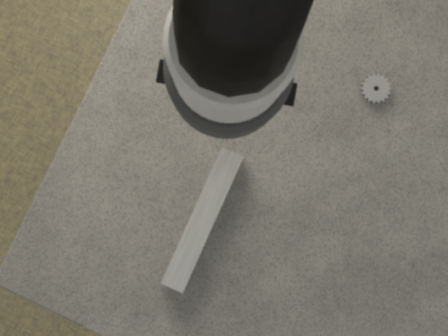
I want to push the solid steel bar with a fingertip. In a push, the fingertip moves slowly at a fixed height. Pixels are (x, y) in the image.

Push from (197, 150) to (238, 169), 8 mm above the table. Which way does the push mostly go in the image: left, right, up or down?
right

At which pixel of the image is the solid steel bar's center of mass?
(202, 219)

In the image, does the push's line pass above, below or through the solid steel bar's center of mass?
Above it

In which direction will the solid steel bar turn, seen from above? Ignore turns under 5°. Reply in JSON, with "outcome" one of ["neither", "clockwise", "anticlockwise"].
{"outcome": "clockwise"}
